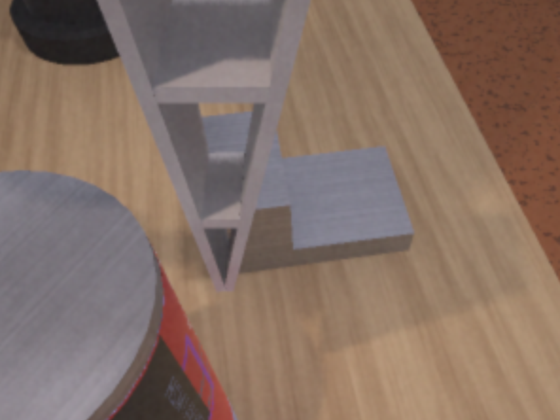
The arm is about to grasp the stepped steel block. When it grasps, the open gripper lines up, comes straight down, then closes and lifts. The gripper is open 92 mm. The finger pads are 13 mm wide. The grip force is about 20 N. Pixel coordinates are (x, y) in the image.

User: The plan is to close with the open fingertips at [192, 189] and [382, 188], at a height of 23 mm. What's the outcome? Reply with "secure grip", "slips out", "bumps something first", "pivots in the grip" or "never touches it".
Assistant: secure grip
